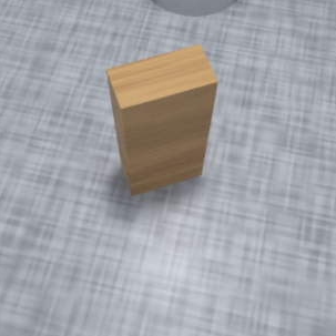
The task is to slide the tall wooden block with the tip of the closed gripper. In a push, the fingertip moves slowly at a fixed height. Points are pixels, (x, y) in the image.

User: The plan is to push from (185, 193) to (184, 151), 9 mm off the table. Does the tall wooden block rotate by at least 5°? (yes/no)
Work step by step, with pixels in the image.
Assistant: In the image, it goes mostly up.
The center of mass is at (161, 130). Projected to the push's height, it's at (161, 165).
The push's line passes right of the center of mass.
Pushing up, right of the center of mass, turns it counterclockwise.
Answer: yes
